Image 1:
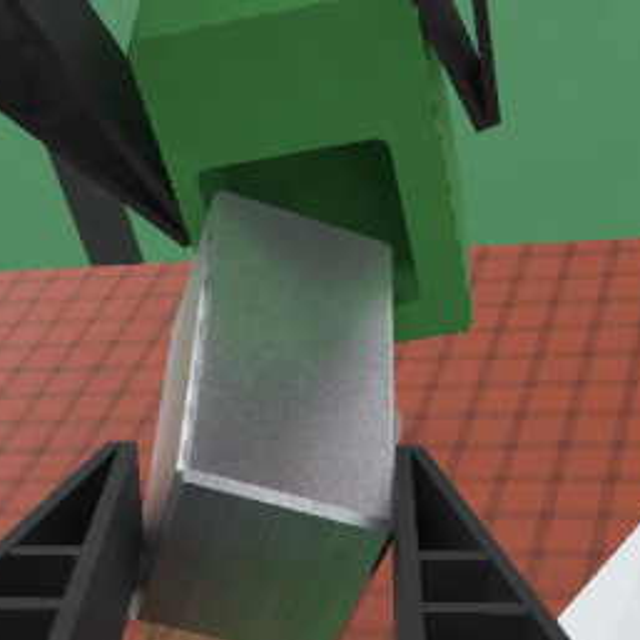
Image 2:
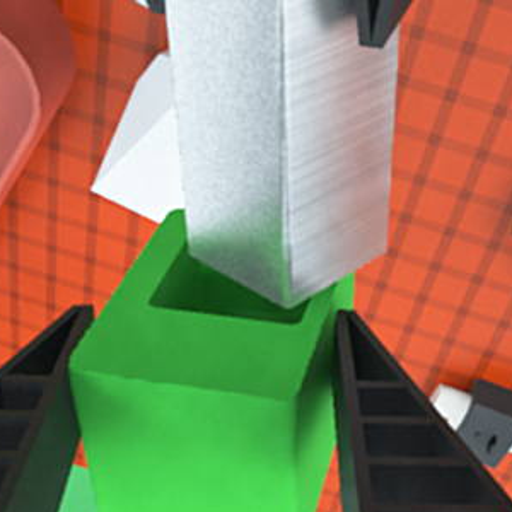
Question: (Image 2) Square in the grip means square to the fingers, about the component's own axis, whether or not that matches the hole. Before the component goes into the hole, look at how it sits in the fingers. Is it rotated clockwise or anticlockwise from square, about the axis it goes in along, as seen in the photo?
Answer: It's rotated clockwise from square.
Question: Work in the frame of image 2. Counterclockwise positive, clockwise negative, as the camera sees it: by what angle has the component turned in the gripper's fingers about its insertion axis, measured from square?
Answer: -19°
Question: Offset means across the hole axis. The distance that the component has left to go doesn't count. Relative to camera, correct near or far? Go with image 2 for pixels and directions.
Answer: Near
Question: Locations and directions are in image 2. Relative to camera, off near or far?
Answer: Far
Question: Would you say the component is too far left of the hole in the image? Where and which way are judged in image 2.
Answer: No
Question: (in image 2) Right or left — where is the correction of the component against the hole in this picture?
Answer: Left
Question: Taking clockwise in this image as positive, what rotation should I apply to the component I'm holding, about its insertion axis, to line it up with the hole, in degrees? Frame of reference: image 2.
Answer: -31°
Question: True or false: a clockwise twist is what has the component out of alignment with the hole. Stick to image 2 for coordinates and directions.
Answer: True
